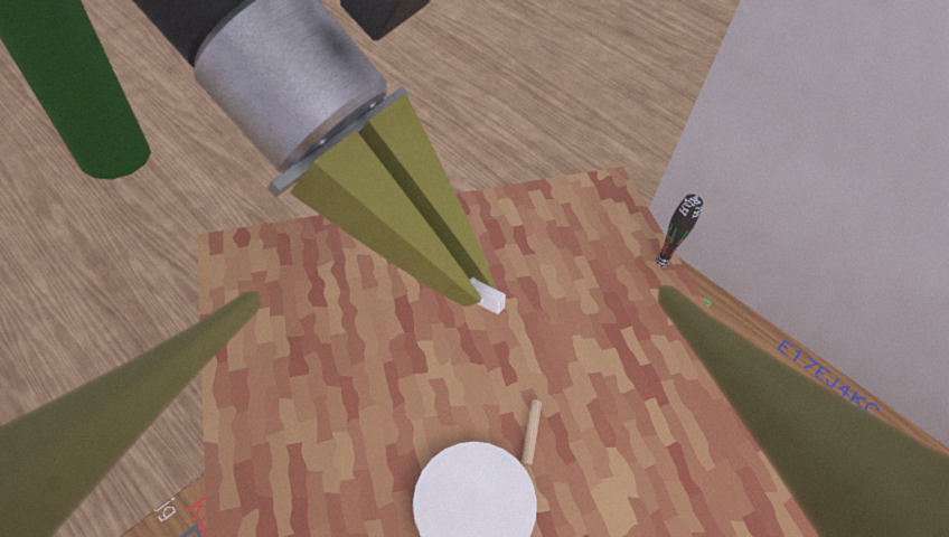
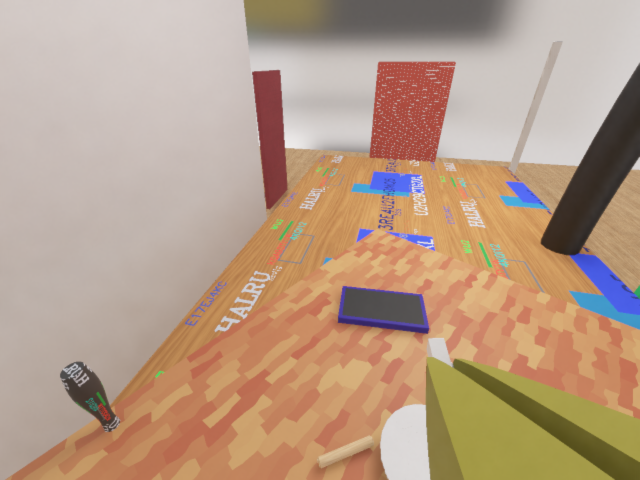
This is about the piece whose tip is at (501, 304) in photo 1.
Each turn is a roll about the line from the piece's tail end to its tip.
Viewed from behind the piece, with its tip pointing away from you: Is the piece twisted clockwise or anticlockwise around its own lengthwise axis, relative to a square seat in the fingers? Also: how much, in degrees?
anticlockwise, 8 degrees
